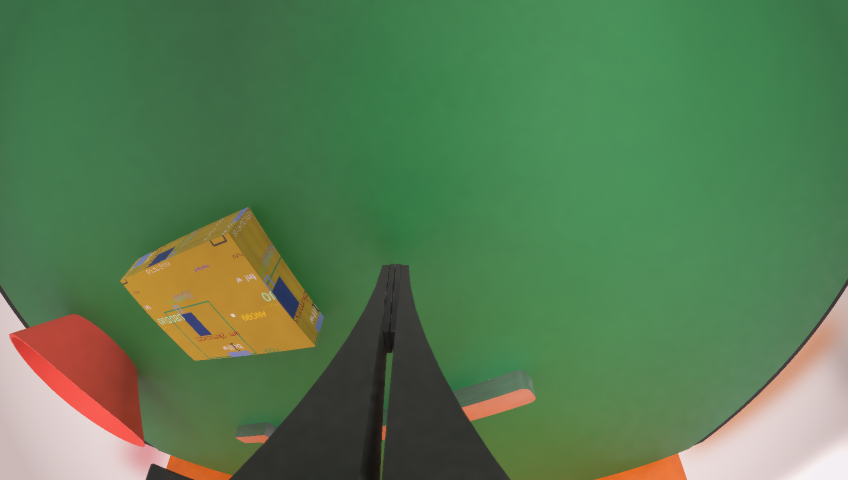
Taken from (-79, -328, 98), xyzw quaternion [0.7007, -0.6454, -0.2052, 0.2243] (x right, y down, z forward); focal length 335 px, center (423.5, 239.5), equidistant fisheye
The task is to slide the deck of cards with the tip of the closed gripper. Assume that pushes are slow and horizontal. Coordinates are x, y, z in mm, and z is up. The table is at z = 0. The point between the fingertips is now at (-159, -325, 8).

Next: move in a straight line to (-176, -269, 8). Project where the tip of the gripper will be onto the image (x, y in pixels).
(260, 295)

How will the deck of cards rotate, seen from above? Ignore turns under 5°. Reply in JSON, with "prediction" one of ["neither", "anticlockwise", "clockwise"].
{"prediction": "neither"}

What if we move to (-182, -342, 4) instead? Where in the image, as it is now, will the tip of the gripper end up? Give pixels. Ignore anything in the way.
(436, 313)
